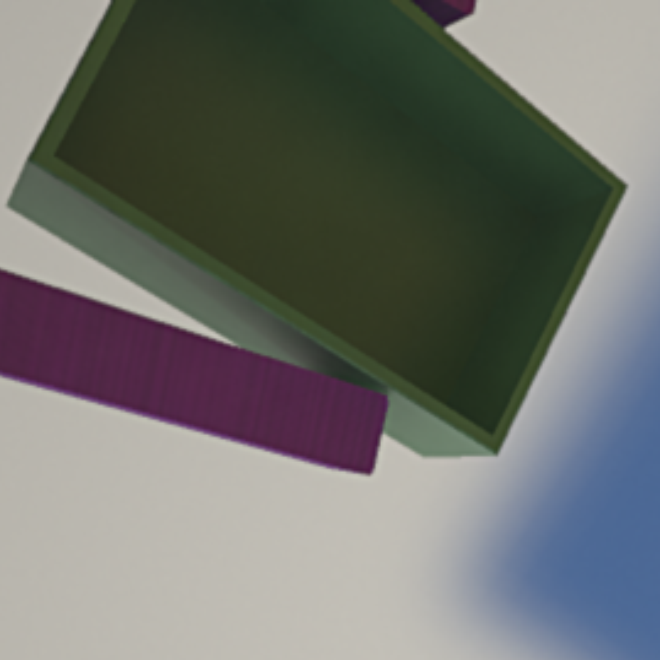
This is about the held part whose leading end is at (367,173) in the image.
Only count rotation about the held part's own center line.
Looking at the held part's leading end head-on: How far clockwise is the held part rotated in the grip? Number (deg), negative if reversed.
15
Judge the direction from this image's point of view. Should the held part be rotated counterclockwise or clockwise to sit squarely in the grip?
counterclockwise
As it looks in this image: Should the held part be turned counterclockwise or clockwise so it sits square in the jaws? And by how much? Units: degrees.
counterclockwise, 15 degrees
